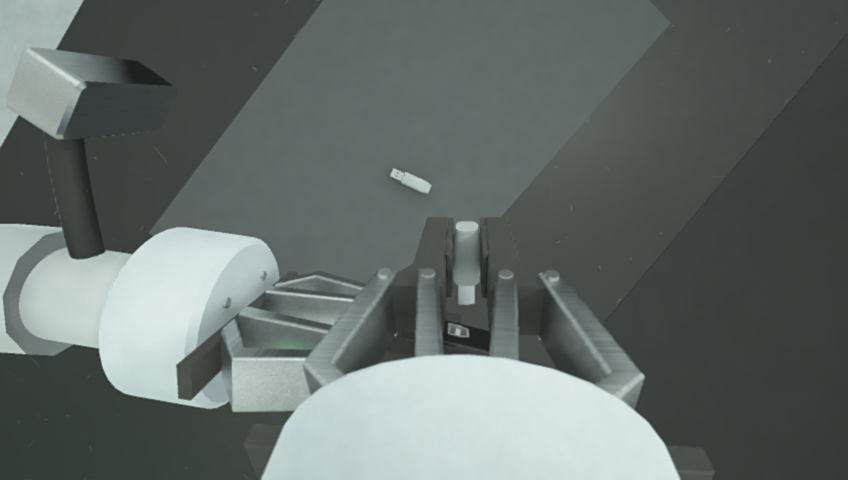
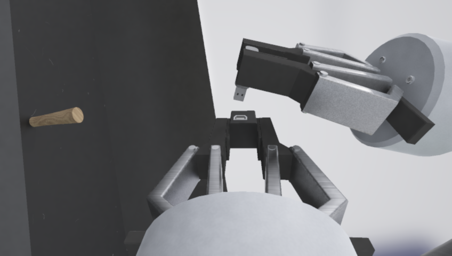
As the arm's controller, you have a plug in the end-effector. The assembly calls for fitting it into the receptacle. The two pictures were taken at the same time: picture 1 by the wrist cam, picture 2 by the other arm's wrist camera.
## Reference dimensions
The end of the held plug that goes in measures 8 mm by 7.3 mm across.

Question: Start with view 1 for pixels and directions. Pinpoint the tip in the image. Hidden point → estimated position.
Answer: [466, 299]
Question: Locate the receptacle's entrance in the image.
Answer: [458, 330]
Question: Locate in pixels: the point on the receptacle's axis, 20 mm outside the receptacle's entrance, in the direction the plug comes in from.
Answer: [468, 293]
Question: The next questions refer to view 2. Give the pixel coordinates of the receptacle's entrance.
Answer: [240, 117]
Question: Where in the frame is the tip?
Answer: [238, 98]
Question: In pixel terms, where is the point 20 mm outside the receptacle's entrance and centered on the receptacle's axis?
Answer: [240, 93]
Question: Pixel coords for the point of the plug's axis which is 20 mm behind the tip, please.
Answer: [244, 75]
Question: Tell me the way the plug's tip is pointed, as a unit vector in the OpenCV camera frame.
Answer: [-0.20, 0.77, 0.60]
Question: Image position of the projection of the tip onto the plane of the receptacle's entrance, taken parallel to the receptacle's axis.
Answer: [238, 117]
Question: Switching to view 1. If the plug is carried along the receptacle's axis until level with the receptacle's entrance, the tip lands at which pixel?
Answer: [458, 329]
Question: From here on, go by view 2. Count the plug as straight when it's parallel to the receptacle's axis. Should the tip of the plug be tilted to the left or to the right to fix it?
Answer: The tip should be tilted to the right.
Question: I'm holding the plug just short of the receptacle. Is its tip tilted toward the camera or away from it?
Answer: Away from the camera.
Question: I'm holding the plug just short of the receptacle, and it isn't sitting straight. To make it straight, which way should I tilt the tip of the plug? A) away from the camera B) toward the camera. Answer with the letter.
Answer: B
